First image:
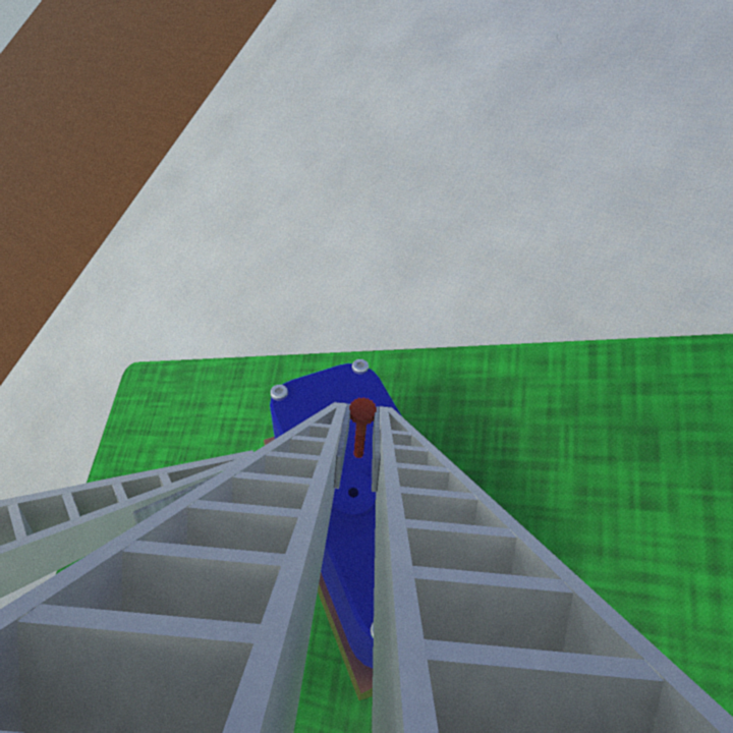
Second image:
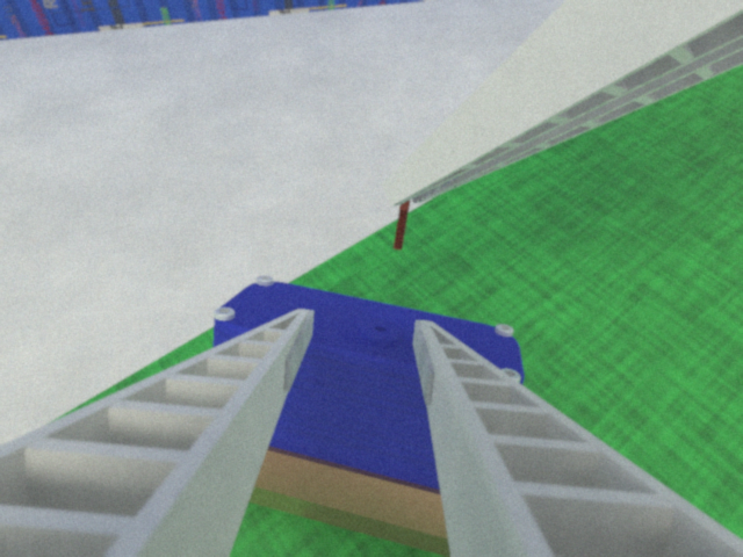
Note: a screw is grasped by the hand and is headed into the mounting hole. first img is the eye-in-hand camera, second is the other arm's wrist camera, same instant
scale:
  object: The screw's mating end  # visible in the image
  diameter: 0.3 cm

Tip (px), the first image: [358, 453]
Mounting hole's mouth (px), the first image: [353, 492]
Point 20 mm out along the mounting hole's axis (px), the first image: [356, 462]
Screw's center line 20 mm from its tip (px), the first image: [362, 415]
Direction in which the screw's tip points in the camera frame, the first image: [-0.06, 0.63, 0.78]
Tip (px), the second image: [397, 248]
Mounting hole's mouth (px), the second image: [380, 328]
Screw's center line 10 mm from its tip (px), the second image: [402, 216]
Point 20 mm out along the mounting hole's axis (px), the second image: [389, 271]
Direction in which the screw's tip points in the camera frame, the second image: [-0.14, 0.93, 0.34]
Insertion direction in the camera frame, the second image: [-0.14, 0.93, 0.34]
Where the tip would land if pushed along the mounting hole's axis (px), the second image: [384, 329]
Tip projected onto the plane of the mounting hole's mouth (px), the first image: [354, 495]
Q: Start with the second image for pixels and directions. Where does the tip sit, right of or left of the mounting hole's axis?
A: Right
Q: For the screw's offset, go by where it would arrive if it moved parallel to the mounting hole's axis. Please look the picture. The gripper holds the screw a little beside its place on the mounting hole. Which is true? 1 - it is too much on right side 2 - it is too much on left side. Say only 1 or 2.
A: 1
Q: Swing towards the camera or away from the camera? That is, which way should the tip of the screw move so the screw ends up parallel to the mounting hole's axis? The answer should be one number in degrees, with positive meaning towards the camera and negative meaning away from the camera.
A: 0
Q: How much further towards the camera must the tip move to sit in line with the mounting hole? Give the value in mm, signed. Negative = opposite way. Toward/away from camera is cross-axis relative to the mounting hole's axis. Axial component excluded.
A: -0.3
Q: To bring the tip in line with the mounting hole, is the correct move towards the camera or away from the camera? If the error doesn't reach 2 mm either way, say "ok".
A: ok
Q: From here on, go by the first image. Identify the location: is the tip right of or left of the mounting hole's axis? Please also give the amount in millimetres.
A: Right, 0.5 mm
